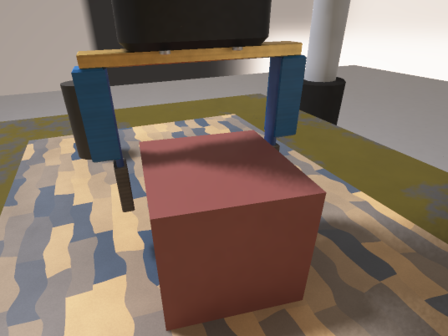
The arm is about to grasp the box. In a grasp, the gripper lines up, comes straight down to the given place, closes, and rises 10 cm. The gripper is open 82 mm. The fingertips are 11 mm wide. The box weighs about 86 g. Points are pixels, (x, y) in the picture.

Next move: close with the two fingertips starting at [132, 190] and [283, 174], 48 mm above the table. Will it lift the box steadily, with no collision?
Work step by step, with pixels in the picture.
Way in: clear.
The fingers overlap it by 16 mm from their tips.
Width at the pads: 69 mm
Once gripped, the pads press on it head-on.
Weight: about 86 g
Center of mass: [216, 216], 9 mm horizontally from the middle of where it's gripped
The pads can hold that.
Answer: Yes.
